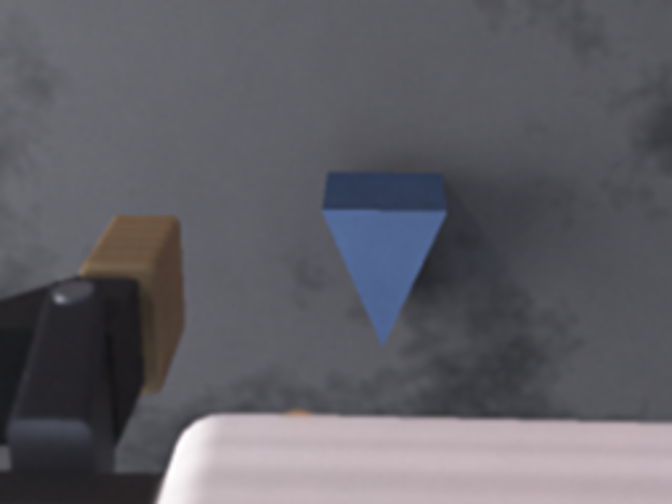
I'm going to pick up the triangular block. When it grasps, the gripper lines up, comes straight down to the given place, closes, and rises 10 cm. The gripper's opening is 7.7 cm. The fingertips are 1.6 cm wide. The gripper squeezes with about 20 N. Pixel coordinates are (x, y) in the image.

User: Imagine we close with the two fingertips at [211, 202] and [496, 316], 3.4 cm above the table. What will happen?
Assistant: A finger catches its edge, and pushes it aside.
